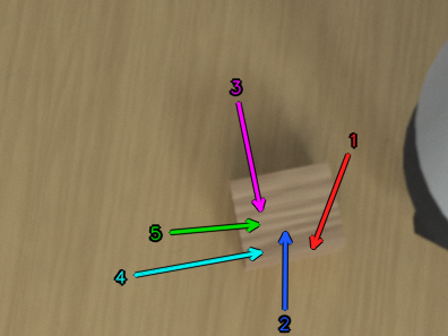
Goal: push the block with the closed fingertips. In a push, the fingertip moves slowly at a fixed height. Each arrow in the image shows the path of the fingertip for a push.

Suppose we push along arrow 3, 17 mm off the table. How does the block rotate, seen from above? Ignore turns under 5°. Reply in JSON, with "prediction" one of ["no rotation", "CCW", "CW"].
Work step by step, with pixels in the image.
The push goes from (238, 103) to (260, 209).
In the image, it goes mostly down.
The center of mass is at (285, 217).
The push's line passes left of the center of mass.
Pushing down, left of the center of mass, turns it counterclockwise.
Answer: {"prediction": "CCW"}
